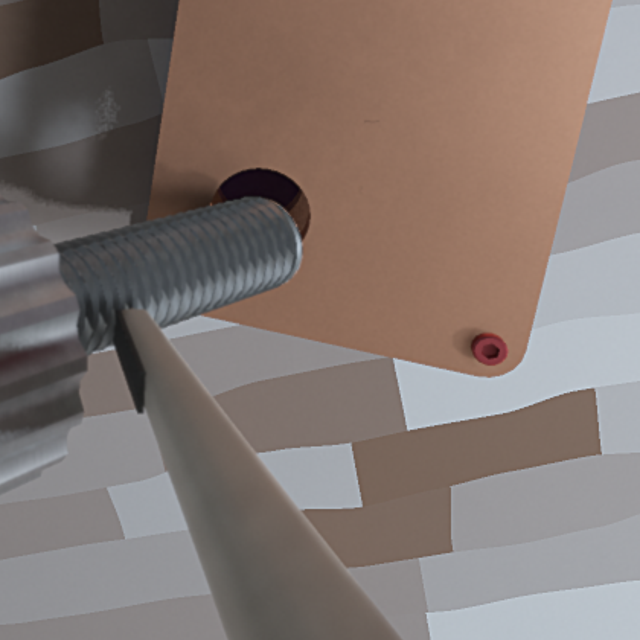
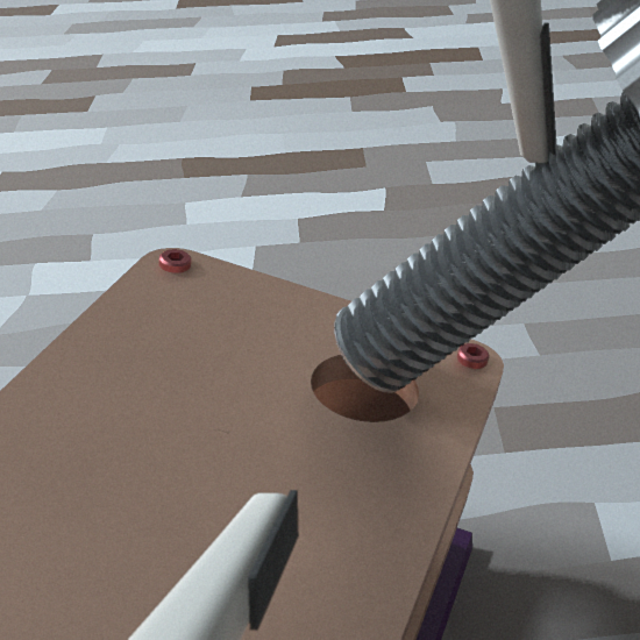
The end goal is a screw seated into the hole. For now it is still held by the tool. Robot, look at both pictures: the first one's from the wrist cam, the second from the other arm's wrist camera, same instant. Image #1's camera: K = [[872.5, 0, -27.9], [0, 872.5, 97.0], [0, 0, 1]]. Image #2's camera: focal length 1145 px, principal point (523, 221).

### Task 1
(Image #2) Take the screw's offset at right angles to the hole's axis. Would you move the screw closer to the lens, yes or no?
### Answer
Yes

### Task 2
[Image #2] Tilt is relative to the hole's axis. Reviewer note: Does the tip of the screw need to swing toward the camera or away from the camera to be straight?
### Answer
The tip needs to swing 5° toward the camera.

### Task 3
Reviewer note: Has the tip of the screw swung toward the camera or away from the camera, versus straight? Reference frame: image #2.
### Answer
The tip has swung 5° away from the camera.

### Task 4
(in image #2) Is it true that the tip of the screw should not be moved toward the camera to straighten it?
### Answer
No

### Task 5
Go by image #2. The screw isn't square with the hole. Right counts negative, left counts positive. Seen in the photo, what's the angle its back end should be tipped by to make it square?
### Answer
34°

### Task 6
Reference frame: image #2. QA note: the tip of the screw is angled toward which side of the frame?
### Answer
Left
